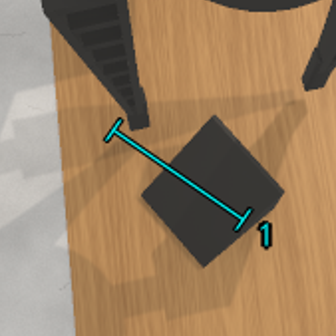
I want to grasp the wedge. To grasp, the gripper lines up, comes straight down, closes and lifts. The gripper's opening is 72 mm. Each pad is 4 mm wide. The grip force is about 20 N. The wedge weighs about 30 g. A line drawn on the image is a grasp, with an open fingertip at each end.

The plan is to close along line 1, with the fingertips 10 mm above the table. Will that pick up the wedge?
No.
